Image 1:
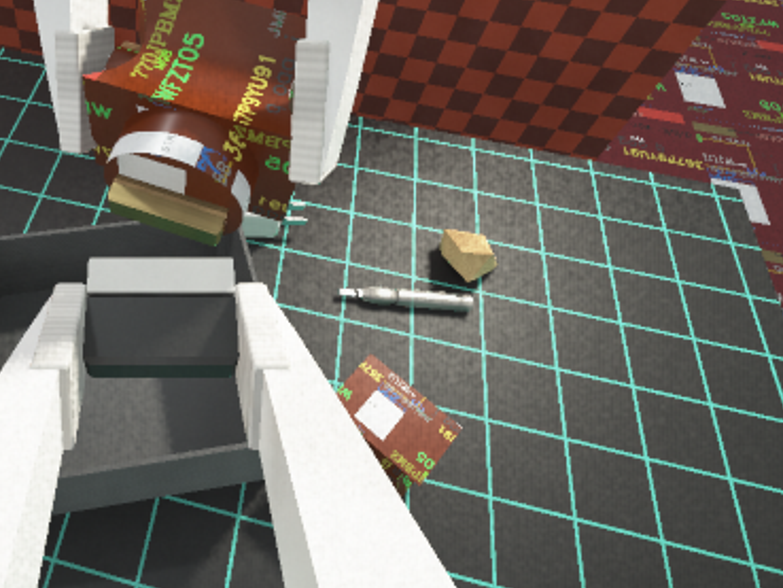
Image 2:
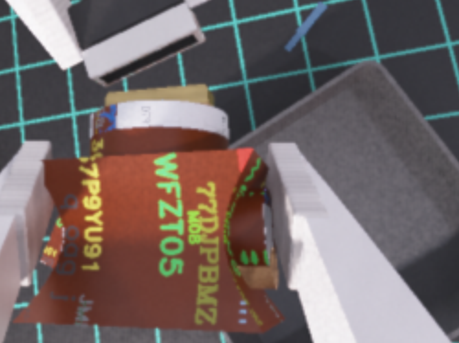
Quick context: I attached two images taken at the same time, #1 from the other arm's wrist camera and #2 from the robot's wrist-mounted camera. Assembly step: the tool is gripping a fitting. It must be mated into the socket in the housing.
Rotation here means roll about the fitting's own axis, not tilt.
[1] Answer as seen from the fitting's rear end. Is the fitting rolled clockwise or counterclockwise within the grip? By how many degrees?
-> counterclockwise, 18°

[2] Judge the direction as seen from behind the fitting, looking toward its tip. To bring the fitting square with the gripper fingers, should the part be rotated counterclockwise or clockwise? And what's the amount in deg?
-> clockwise, 18°

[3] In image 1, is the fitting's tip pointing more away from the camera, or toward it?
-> toward
